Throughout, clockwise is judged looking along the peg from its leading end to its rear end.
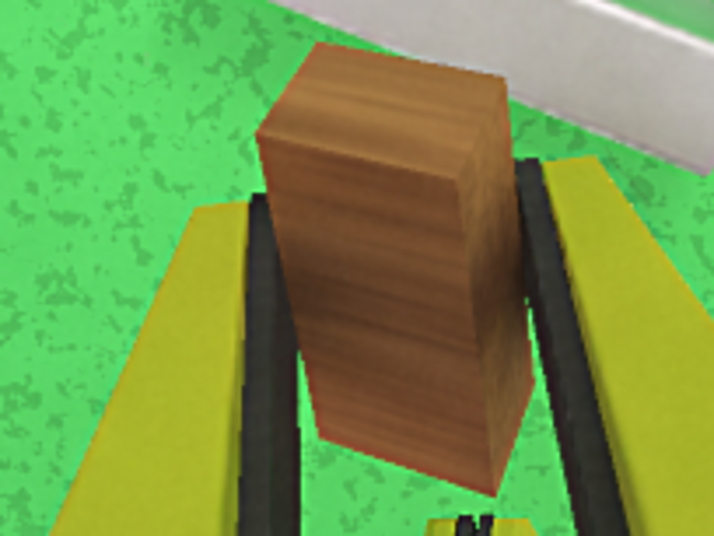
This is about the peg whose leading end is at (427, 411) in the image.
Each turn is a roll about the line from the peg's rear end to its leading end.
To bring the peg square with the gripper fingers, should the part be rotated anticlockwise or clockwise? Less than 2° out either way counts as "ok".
Clockwise
